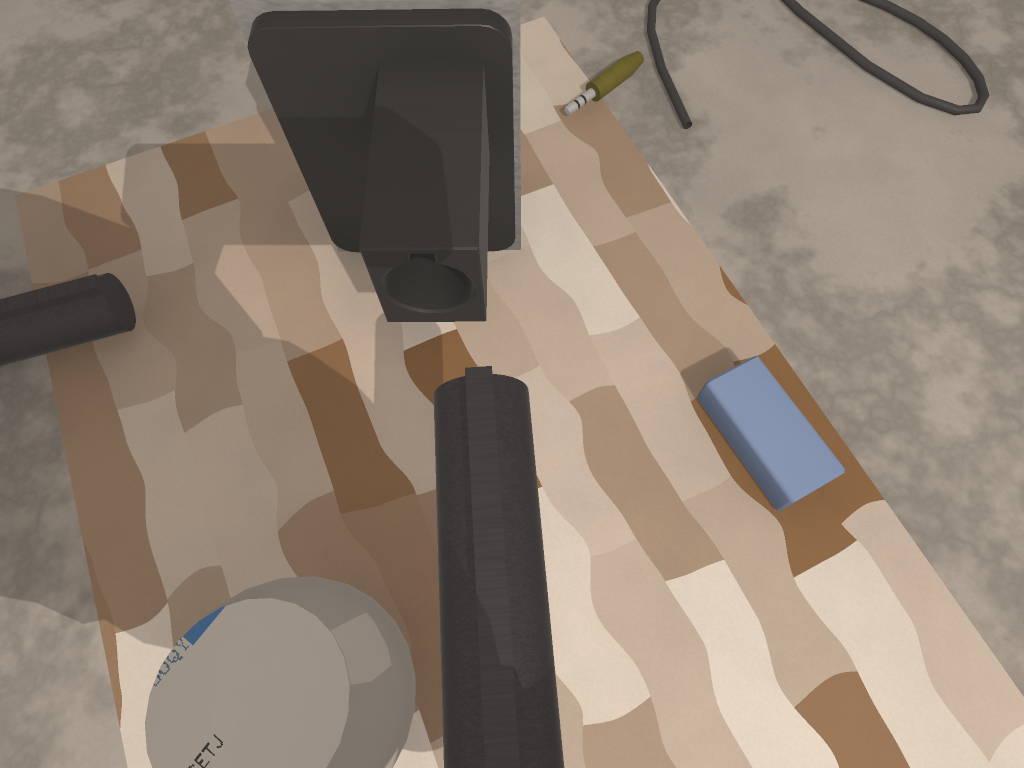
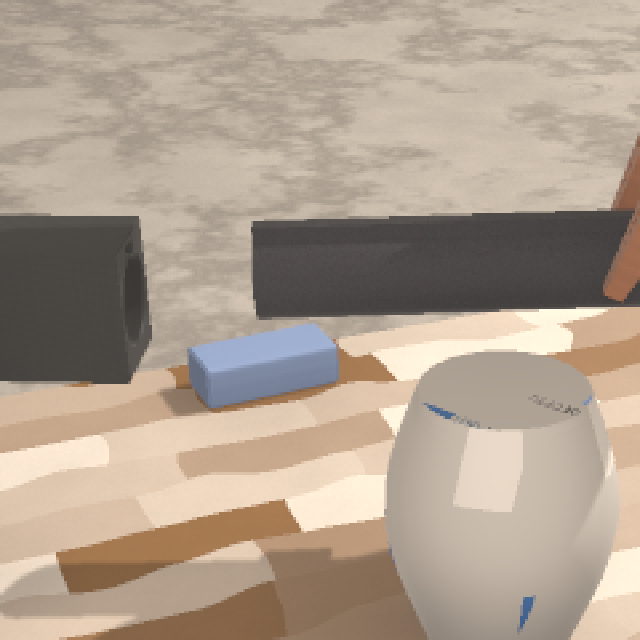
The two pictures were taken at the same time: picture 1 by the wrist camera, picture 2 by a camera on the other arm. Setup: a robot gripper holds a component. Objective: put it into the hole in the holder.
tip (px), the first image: (481, 394)
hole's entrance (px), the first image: (428, 289)
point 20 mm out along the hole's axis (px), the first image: (423, 374)
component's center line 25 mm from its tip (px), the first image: (488, 519)
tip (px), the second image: (256, 277)
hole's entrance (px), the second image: (135, 299)
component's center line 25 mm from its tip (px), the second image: (367, 273)
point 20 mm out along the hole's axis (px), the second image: (226, 300)
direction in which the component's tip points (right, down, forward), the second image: [-1.00, 0.04, -0.04]
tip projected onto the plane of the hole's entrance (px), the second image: (146, 276)
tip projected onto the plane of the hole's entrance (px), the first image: (483, 287)
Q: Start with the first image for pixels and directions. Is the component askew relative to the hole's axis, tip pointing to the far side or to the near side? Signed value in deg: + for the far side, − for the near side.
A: 2
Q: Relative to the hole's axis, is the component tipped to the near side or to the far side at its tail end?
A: near side
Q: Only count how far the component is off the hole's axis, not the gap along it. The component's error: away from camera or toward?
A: Toward the camera.
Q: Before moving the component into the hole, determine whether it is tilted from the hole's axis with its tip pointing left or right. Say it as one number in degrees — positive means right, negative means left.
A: -4
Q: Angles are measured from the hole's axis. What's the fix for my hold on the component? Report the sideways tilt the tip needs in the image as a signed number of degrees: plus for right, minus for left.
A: 4°
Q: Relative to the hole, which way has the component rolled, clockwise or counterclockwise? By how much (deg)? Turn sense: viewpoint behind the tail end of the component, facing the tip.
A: 1 deg clockwise
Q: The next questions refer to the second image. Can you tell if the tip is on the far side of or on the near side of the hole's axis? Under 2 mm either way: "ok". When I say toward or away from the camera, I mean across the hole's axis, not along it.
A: far side
